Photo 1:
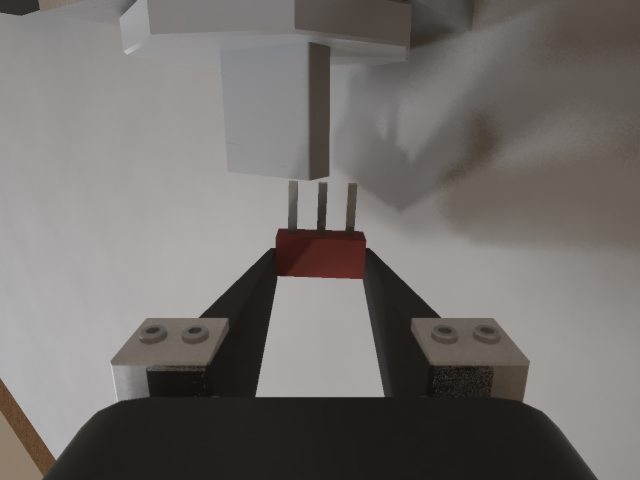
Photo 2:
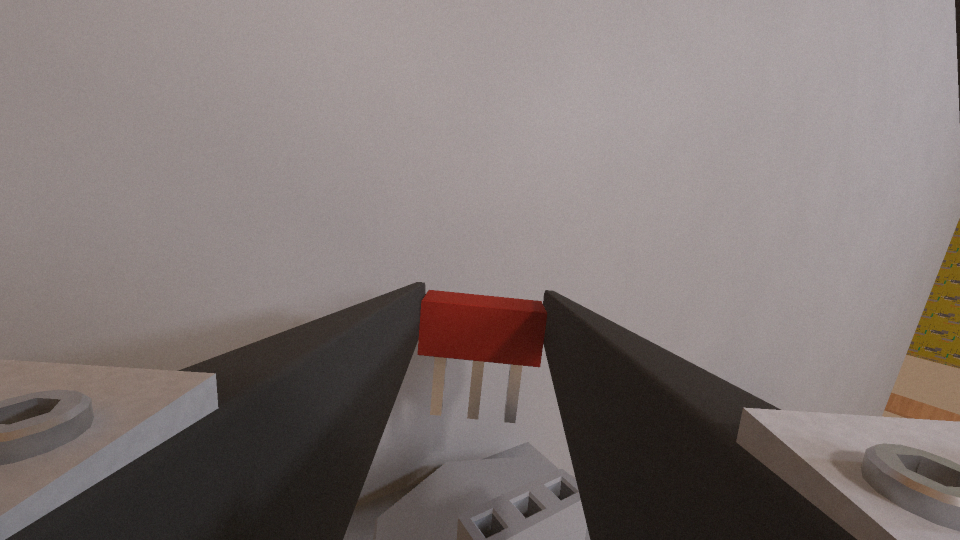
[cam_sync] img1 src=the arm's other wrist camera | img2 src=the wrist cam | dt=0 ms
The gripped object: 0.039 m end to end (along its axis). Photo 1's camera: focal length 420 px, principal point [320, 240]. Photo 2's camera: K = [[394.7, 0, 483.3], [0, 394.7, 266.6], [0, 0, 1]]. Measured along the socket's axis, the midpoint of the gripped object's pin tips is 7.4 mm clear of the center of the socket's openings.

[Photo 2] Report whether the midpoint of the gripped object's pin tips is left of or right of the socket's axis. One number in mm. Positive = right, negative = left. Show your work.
Leading end at [472, 415], socket at [527, 504]
Gap along the axis ≈ 7.4 mm
Pushed straight in, it lands at [471, 436]
Its miss has a component of 60.1 px left
Scale that way ≈ 3.4 px/mm
Offset = 60.1 / 3.4 = 17.7 mm
Answer: -17.7
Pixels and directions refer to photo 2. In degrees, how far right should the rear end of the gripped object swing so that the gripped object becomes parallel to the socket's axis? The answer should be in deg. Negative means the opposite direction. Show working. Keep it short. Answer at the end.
Leading end at [472, 415]
30 mm back along its center line: [481, 328]
If it were straight, that would be at [478, 328]
The difference has a component of 3.6 px right
At about 3.2 px/mm, that's 3.6 / 3.2 = 1.1 mm
Its rear end leans asin(1.1 / 30) = 2° that way, so its leading end points left
Answer: -2
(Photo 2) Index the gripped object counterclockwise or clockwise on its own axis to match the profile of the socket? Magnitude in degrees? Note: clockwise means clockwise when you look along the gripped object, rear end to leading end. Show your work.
Across its leading end, its midline runs from [430, 411] to [515, 420]
Matched to the socket, that would run from [434, 426] to [506, 407]
So it's rolled about 34° clockwise
Answer: 34 degrees counterclockwise
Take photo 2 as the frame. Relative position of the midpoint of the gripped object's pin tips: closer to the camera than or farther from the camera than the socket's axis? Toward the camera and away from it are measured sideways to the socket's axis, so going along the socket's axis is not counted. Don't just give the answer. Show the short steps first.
Photo 2: leading end at [472, 415], socket at [527, 504]
Photo 1: leading end at [323, 182], socket at [276, 173]
Let g be the gap along the axis, d the offset away from photo 2's camera, and s the offset to the right in photo 2
s ≈ -17.7 mm
In photo 2 it looks 21.6 mm out along the axis: 0.75 g + 0.66 d + 0.06 s = 21.6
In photo 1 it looks 3.8 mm out along the axis: 0.99 g - 0.14 d - 0.01 s = 3.8
Solving: g = 7.3 mm, d = 26.0 mm
Answer: farther
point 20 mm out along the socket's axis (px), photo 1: [278, 230]
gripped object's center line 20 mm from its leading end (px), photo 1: [321, 229]
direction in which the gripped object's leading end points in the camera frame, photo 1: [0.04, -0.95, -0.30]
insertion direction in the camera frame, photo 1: [0.00, -0.96, -0.29]
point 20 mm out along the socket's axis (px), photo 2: [534, 435]
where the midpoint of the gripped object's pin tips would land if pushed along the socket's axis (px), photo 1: [323, 164]
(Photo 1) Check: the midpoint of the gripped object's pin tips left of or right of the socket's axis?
right
